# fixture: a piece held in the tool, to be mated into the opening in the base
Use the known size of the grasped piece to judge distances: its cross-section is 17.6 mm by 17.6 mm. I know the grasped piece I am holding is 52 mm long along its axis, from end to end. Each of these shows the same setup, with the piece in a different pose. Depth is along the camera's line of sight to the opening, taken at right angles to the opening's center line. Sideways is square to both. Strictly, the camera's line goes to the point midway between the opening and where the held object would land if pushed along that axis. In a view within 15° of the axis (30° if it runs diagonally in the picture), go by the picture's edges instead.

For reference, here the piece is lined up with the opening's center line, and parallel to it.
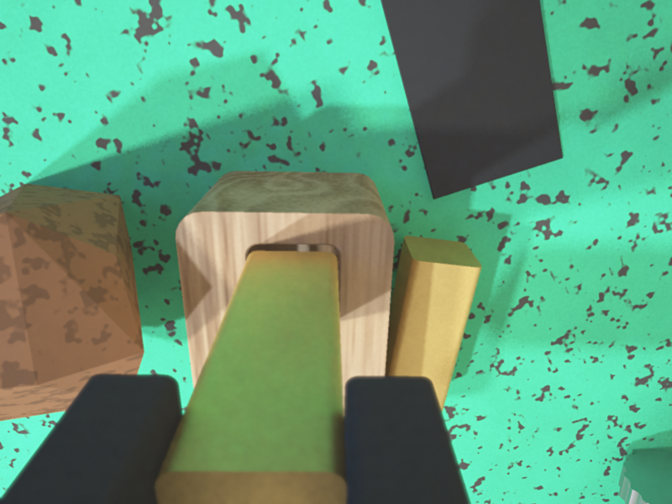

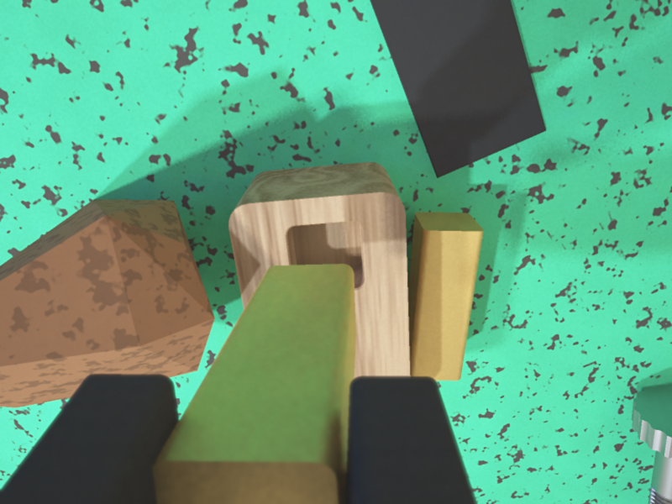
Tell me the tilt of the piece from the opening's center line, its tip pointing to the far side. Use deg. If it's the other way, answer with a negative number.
+3.8
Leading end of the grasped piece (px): (311, 305)
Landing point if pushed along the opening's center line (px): (315, 258)
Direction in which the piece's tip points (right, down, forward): [0.07, -0.32, 0.95]

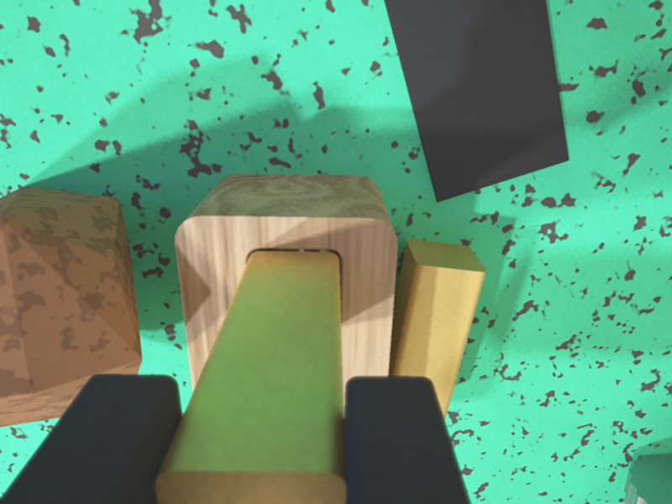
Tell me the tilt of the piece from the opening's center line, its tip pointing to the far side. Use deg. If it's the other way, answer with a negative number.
0.0
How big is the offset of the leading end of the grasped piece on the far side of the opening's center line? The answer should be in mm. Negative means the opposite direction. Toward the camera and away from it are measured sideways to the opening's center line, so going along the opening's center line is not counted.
0
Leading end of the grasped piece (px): (294, 291)
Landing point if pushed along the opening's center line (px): (294, 291)
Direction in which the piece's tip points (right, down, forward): [-0.01, -0.38, 0.92]

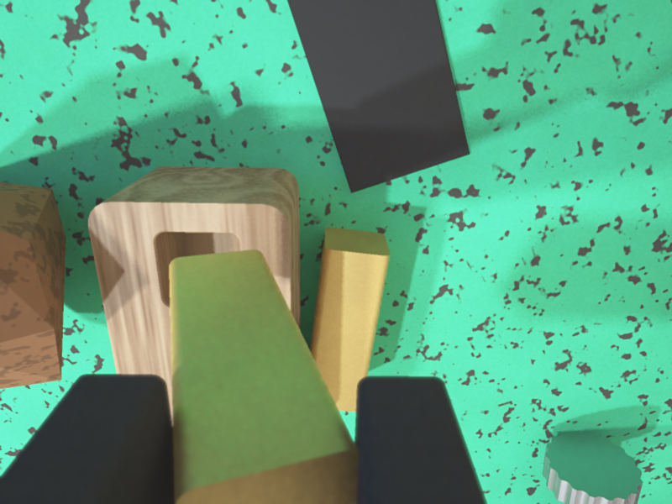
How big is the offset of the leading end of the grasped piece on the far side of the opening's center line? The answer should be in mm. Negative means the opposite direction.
-5
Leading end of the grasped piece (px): (220, 294)
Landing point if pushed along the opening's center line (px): (233, 266)
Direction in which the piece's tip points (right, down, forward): [-0.32, -0.37, 0.87]

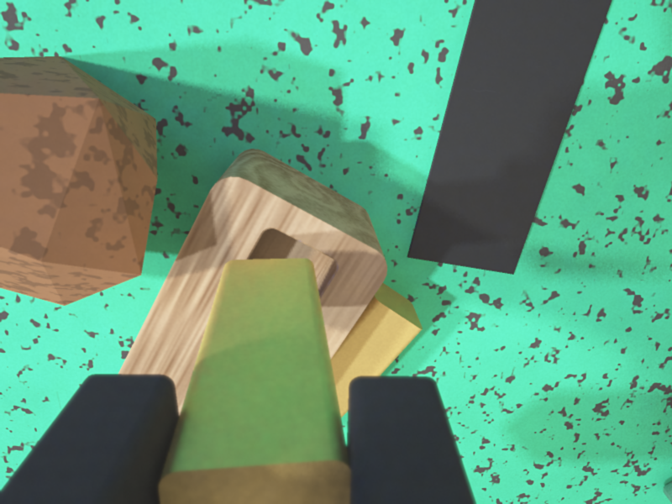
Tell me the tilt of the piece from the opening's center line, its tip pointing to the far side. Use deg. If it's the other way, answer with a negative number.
+2.1
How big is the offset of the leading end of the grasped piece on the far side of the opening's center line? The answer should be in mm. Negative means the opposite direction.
0
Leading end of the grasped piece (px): (270, 299)
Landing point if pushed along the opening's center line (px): (274, 275)
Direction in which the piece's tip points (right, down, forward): [-0.11, -0.34, 0.93]

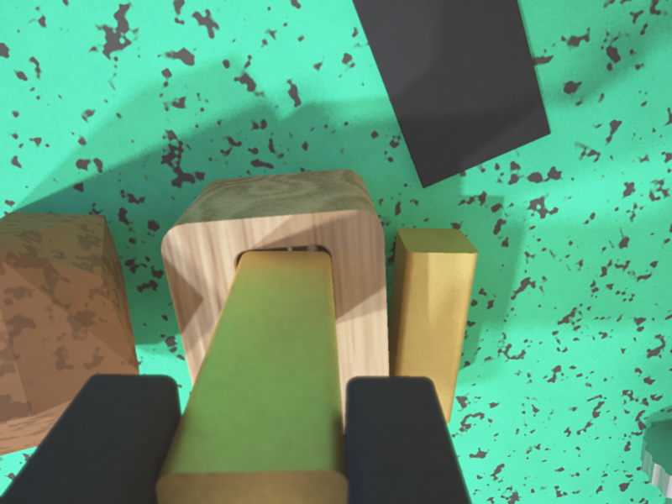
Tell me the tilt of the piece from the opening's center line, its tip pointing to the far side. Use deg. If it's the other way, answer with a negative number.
0.0
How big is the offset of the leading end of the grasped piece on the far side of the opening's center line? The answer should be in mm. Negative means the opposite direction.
0
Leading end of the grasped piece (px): (286, 291)
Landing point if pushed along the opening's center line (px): (286, 291)
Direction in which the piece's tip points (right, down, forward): [-0.04, -0.38, 0.92]

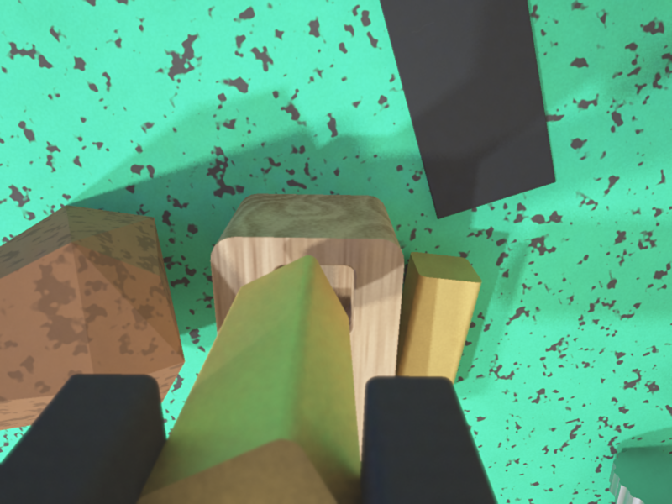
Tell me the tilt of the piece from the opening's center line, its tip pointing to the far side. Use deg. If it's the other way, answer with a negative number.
+4.5
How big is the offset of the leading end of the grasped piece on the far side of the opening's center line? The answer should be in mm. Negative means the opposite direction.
-5
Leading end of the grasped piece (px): (294, 307)
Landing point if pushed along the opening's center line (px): (297, 281)
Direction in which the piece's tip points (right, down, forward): [-0.01, -0.31, 0.95]

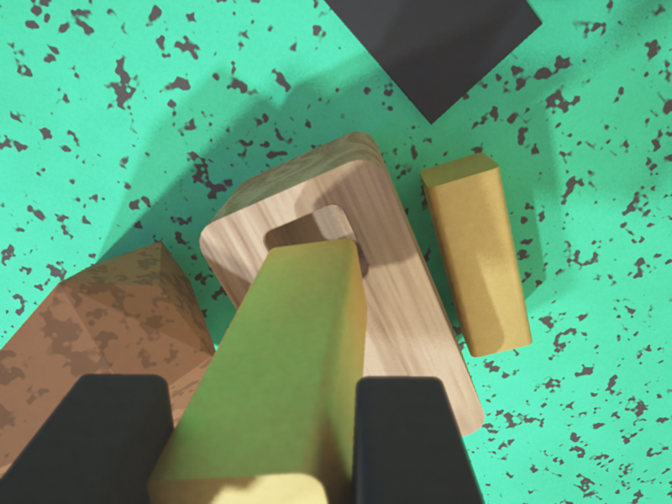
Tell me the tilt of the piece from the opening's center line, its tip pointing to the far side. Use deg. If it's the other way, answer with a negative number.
-2.3
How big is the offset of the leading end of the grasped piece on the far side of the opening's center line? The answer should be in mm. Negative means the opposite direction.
+1
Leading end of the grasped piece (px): (318, 283)
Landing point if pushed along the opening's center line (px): (321, 261)
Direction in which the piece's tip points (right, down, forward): [0.10, -0.42, 0.90]
